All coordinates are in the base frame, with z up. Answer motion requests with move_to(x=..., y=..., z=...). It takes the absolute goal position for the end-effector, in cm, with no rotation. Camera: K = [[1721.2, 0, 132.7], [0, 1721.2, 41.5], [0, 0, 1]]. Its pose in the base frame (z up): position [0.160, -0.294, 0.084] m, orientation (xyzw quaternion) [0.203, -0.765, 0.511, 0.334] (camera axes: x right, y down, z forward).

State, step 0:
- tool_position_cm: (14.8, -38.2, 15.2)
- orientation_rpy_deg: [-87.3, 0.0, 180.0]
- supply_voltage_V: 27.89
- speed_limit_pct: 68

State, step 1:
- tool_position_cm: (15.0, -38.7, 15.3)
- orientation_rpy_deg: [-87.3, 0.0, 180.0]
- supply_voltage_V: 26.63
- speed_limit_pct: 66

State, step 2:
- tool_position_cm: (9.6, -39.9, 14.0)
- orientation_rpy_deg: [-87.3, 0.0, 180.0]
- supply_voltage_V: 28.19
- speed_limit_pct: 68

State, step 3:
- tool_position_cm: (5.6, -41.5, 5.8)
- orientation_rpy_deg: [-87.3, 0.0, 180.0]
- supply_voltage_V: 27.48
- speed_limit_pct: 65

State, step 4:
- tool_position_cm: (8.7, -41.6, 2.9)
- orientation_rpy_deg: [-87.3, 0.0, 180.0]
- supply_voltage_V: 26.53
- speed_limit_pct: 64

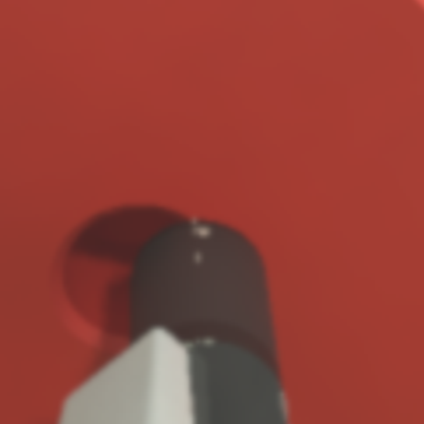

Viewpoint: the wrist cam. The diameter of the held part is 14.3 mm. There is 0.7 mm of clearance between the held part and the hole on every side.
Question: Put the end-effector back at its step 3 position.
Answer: move_to(x=5.6, y=-41.5, z=5.8)
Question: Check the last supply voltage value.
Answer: 26.53 V
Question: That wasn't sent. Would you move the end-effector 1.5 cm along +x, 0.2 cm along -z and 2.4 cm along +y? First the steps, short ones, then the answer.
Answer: Now at (8.7, -41.6, 2.9)
Move by (1.5, 2.4, -0.2)
x: 8.7 + 1.5 = 10.2
y: -41.6 + 2.4 = -39.2
z: 2.9 - 0.2 = 2.7
Answer: move_to(x=10.2, y=-39.2, z=2.7)
